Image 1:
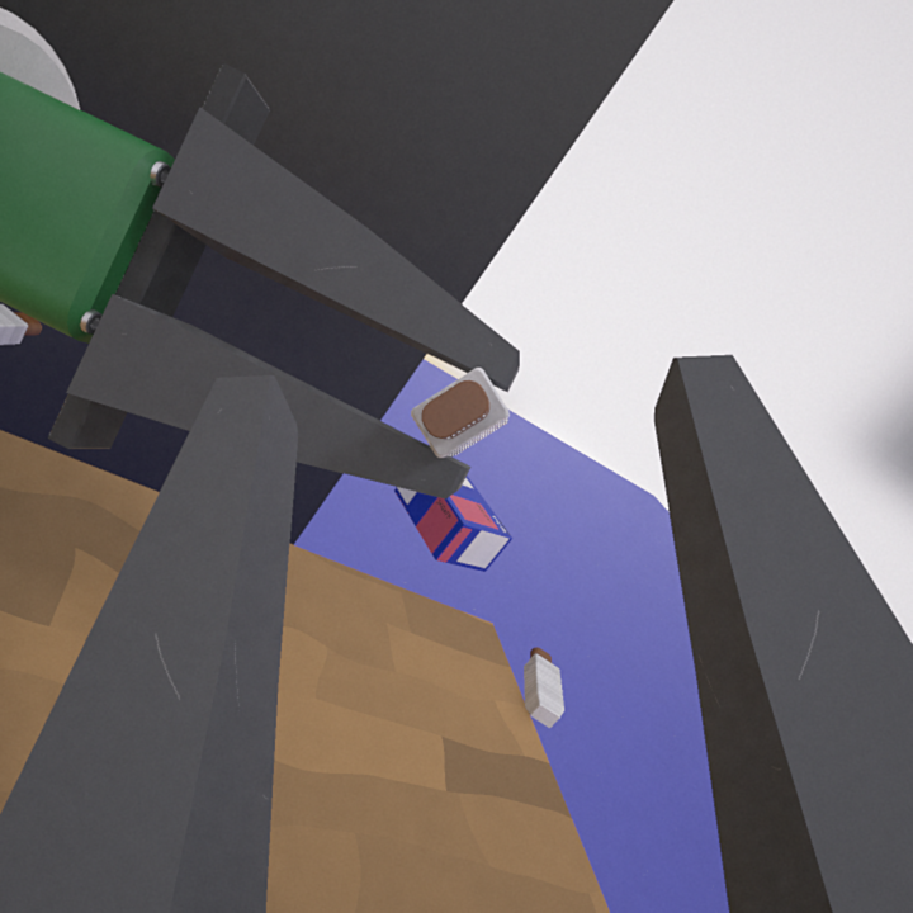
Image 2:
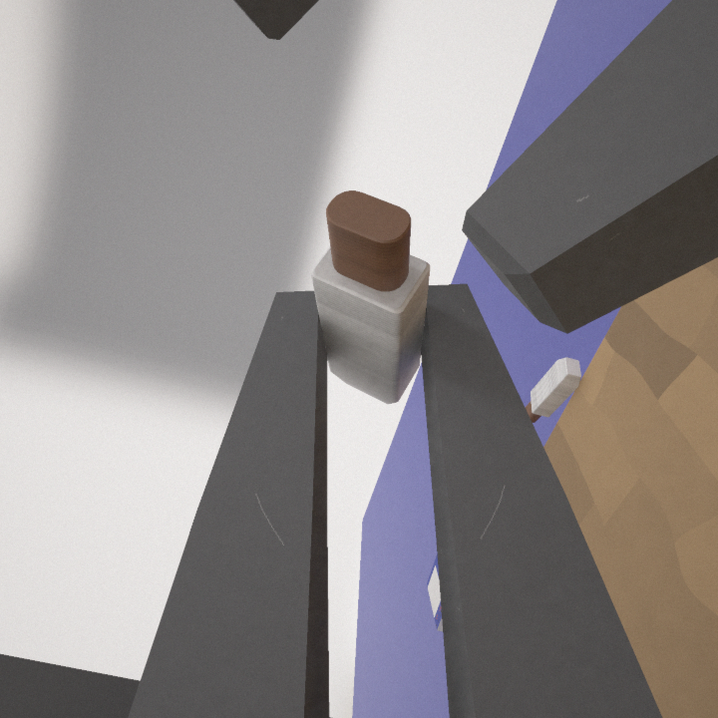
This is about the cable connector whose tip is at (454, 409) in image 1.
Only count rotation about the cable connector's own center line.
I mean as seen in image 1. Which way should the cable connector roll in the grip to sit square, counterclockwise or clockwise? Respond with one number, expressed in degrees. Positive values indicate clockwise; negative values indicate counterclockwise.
-31
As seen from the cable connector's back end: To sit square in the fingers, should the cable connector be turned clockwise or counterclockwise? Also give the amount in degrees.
31° clockwise
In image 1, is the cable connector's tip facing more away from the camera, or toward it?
Toward
